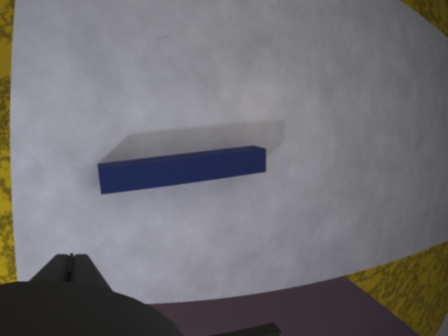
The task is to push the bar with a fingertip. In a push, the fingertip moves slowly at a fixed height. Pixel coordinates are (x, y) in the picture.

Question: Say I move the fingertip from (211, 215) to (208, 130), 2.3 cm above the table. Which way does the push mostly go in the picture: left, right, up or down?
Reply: up

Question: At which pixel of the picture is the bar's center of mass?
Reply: (186, 167)

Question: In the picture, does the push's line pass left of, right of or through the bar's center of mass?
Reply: Right of it

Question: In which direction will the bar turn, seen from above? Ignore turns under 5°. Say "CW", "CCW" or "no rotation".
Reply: CCW
